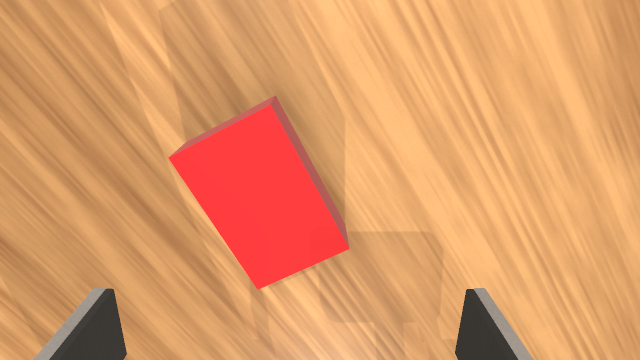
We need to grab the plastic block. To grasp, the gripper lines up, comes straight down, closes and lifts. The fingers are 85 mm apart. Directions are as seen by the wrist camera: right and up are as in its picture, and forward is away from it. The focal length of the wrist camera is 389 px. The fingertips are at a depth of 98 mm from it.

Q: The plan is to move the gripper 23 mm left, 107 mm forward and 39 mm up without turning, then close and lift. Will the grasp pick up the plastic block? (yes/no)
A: yes

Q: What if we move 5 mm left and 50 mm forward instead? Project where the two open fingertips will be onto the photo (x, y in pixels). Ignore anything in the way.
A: (174, 273) and (398, 274)

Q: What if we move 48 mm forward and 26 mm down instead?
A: (186, 343) and (414, 343)
